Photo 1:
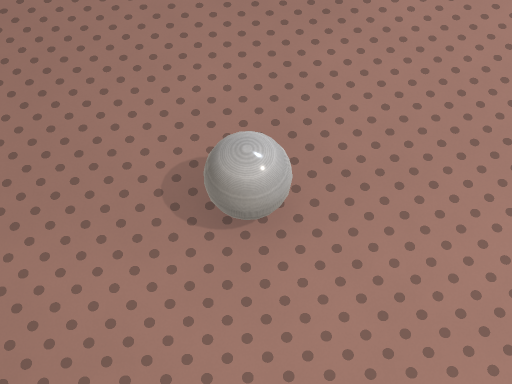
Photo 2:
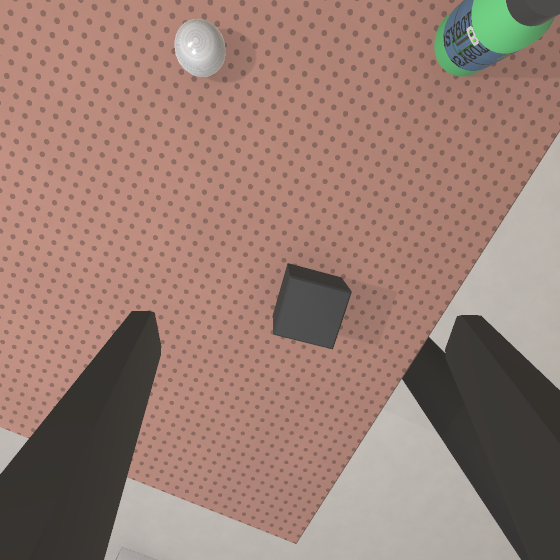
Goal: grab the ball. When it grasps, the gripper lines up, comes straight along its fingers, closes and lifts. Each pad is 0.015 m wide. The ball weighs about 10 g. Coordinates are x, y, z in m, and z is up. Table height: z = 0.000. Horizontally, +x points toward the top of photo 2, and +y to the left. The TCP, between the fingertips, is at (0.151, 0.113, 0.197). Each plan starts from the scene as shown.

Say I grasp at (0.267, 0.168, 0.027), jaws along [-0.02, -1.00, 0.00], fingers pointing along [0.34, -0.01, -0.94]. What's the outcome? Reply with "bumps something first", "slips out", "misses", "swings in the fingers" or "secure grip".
slips out

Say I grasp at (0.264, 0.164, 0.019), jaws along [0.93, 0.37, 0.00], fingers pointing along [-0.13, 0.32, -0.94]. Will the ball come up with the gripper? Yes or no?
Yes

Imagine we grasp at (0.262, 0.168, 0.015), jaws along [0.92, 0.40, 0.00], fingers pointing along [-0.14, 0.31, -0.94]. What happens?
It's held firmly, and lifts cleanly.

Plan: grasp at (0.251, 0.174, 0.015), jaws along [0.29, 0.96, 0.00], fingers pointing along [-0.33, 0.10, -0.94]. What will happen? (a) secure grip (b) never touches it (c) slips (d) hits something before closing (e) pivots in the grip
c

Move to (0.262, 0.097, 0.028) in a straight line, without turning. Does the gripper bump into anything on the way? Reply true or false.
false

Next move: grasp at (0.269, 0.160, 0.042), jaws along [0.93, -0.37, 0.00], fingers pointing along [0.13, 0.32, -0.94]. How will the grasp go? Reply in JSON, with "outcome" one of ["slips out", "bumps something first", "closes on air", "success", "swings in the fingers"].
{"outcome": "closes on air"}

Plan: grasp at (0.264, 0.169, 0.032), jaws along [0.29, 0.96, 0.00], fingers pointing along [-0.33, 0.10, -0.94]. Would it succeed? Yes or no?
No
